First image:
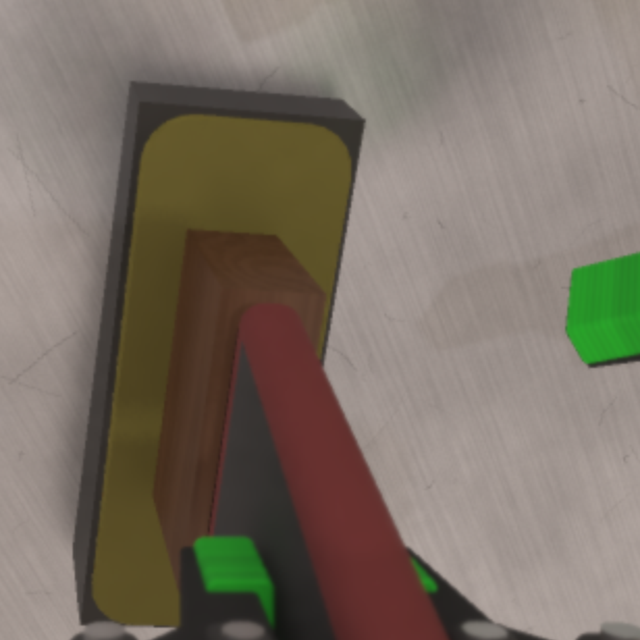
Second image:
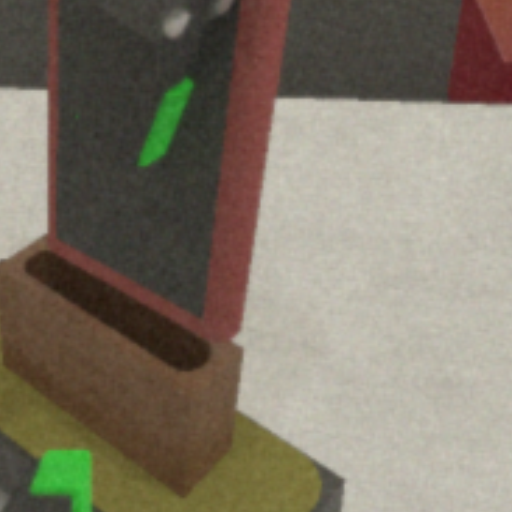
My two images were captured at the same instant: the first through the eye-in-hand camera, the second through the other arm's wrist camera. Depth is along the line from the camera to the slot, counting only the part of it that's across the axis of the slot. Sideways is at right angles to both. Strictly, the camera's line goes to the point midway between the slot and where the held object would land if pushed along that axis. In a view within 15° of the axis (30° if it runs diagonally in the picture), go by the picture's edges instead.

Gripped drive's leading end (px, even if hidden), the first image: x=251, y=443
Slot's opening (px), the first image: x=250, y=449
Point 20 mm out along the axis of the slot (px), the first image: x=276, y=505
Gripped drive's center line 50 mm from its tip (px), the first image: x=301, y=625
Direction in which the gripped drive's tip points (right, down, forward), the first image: [0.00, -0.30, 0.96]
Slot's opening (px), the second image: x=112, y=305
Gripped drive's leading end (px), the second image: x=139, y=283
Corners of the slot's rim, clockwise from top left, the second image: x=15, y=266, x=49, y=244, x=220, y=349, x=188, y=378
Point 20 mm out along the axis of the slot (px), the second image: x=113, y=243
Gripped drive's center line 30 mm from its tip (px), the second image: x=146, y=175
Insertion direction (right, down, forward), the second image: [-0.03, 0.82, 0.58]
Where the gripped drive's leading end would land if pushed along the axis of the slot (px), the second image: x=138, y=311
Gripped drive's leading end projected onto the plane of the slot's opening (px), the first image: x=240, y=420

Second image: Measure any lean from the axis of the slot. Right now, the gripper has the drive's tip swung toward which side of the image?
Left

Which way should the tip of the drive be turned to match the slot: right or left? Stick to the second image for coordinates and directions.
Right

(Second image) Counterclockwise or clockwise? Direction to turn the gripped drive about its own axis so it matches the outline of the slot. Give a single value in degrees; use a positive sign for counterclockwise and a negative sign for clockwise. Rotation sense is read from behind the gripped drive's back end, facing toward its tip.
0

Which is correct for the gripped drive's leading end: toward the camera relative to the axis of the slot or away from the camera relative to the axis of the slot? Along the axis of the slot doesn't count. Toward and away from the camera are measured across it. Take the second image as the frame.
Toward

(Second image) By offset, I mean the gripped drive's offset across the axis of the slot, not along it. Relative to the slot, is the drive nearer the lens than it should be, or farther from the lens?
Nearer

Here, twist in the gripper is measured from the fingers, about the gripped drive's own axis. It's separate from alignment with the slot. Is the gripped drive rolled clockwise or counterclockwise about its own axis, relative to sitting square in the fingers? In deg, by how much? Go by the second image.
Clockwise, 5°

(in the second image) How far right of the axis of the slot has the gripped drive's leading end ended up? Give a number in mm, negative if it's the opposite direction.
+6.3

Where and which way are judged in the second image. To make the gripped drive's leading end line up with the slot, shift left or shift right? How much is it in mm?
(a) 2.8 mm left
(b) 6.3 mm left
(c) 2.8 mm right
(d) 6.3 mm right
b

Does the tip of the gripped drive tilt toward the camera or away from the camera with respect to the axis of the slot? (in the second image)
Toward

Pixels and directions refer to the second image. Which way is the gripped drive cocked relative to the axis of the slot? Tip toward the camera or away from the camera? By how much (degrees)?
Toward, 5°
